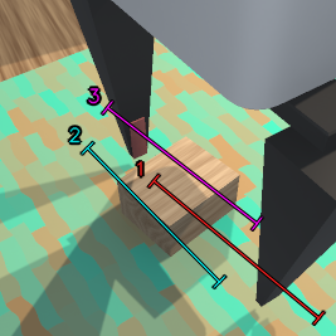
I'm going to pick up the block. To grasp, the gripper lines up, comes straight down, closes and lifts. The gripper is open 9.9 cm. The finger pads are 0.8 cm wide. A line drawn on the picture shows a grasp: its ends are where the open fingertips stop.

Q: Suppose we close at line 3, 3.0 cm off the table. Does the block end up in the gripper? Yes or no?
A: No
